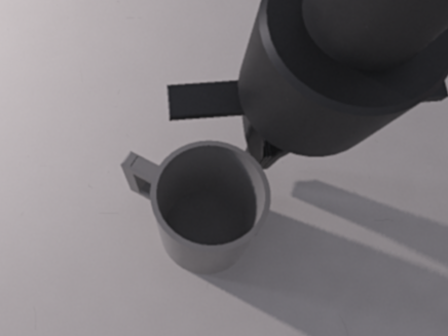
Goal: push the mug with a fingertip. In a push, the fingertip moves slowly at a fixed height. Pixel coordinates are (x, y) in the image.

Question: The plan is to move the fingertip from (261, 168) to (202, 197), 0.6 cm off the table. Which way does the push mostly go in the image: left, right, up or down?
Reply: left

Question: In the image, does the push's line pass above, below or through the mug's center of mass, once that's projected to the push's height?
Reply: Above it

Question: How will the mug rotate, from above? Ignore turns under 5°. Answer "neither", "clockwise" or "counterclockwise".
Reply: counterclockwise
